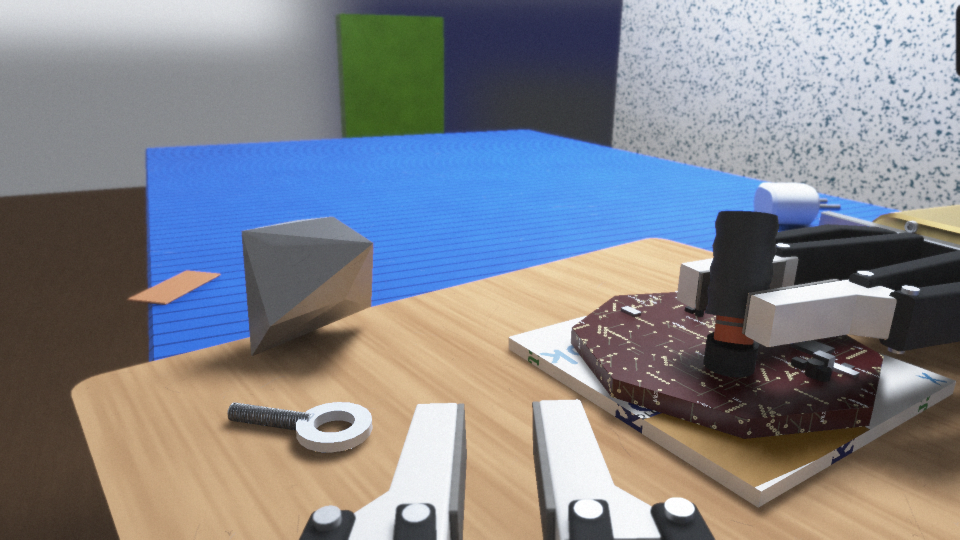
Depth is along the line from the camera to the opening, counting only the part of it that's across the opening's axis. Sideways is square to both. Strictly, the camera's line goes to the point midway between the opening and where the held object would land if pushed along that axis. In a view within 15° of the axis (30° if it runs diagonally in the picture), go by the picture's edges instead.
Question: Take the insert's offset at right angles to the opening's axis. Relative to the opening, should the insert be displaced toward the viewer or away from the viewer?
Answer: Away from the viewer

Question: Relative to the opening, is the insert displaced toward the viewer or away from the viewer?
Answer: Toward the viewer

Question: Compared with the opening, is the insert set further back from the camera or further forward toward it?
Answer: Further forward

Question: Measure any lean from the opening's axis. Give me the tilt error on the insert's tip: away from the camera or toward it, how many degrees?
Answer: Toward the camera, 19°

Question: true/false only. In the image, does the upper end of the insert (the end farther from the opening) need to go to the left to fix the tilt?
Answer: false

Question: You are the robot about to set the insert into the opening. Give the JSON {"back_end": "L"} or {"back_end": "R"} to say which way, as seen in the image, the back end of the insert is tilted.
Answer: {"back_end": "L"}

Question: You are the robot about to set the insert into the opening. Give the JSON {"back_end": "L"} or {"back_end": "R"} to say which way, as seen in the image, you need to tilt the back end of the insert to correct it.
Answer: {"back_end": "R"}
